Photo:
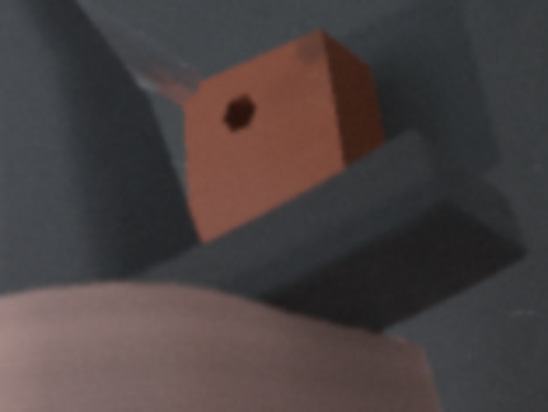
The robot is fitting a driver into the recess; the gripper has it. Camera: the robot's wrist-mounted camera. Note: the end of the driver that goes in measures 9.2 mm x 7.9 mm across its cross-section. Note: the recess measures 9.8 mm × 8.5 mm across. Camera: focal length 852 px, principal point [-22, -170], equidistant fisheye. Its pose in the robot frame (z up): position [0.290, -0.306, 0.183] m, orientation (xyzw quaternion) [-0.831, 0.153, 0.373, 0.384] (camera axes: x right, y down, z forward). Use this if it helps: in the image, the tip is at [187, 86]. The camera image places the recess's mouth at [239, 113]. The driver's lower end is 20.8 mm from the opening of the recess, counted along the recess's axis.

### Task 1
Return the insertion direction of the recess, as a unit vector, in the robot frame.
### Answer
[0.00, 0.00, -1.00]
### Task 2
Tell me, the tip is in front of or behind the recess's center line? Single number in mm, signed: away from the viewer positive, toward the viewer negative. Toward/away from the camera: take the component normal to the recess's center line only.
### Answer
0
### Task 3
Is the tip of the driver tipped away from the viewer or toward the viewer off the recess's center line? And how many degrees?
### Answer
0 deg
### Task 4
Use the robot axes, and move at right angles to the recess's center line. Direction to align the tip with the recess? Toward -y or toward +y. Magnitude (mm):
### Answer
+y, 1 mm
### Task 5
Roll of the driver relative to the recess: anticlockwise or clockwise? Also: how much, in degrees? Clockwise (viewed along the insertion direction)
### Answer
Unclear from this view: somewhere between 8 deg clockwise and 20 deg anticlockwise. I'd look again from closer, or from another side.
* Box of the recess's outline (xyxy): [223, 94, 256, 132]
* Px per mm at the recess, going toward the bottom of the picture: 4.3
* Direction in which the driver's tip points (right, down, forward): [0.74, 0.52, 0.43]
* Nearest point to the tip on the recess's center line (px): [187, 83]
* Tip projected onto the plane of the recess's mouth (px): [239, 116]
